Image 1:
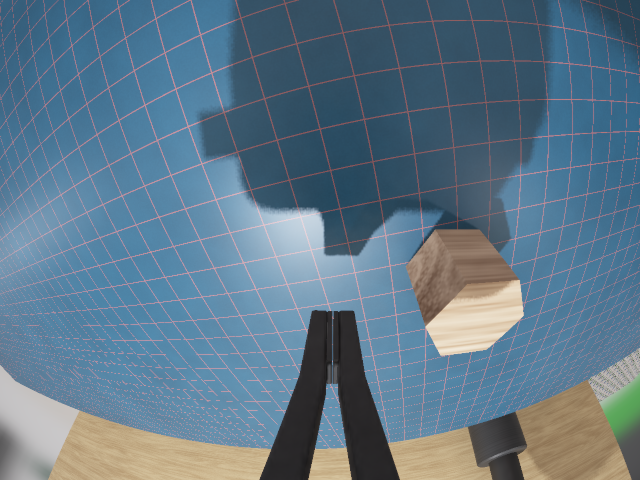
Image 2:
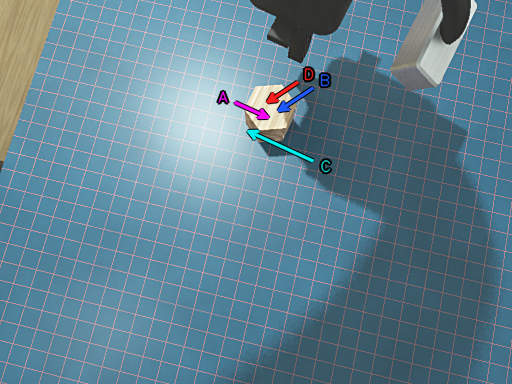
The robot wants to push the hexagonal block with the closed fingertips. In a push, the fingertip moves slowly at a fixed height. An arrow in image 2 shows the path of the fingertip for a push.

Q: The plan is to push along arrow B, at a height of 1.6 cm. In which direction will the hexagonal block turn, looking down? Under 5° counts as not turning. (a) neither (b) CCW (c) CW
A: a
